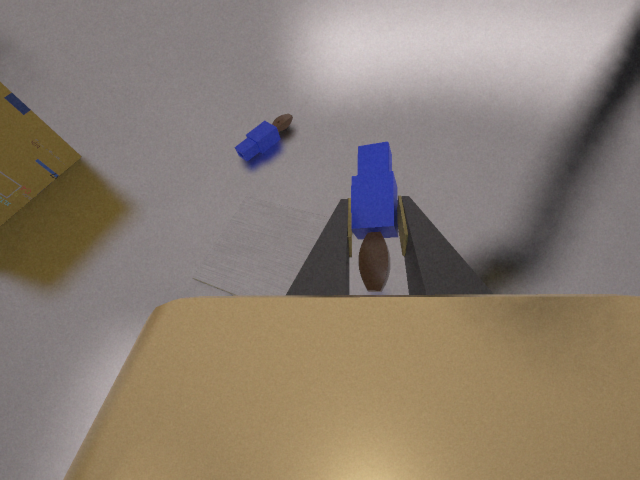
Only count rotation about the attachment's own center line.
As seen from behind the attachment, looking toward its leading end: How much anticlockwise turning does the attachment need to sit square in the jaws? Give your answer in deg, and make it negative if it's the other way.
-13
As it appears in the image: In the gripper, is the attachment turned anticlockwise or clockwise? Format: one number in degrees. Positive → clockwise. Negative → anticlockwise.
-13
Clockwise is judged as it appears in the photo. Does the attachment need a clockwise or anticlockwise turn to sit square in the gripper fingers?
clockwise
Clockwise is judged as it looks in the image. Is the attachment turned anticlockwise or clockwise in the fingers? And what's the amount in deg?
anticlockwise, 13 degrees
